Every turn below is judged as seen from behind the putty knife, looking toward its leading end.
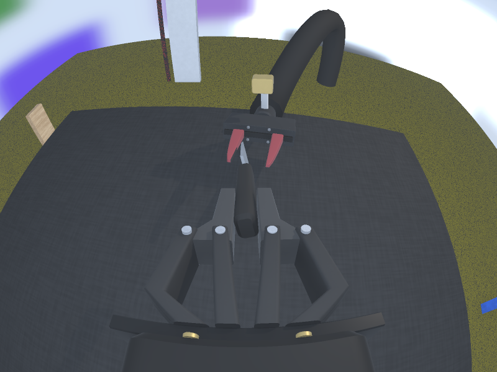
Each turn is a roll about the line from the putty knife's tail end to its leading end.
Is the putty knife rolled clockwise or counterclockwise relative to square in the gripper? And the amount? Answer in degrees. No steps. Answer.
13.4 degrees counterclockwise
